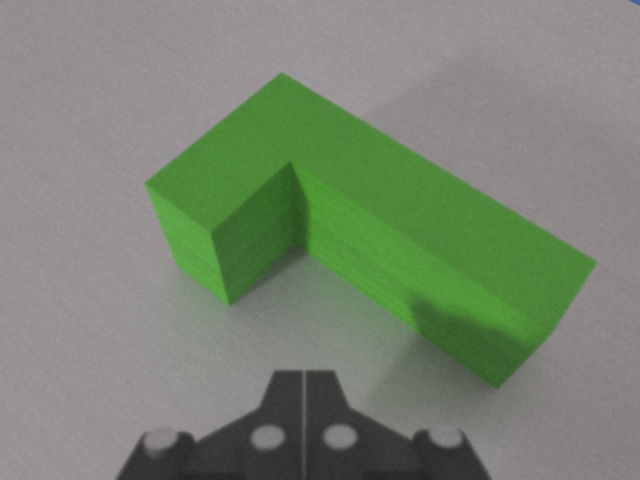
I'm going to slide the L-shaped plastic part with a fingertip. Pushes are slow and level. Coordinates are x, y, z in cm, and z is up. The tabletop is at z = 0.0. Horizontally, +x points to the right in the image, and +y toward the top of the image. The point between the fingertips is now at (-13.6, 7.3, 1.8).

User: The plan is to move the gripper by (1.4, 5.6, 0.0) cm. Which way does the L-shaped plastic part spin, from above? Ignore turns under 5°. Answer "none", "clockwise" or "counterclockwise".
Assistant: counterclockwise

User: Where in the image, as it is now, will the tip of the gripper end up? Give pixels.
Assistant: (366, 177)

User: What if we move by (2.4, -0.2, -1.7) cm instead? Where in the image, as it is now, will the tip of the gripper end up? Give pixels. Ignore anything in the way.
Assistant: (419, 447)

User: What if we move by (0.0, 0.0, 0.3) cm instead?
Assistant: (304, 412)

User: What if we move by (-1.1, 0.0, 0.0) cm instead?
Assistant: (245, 416)
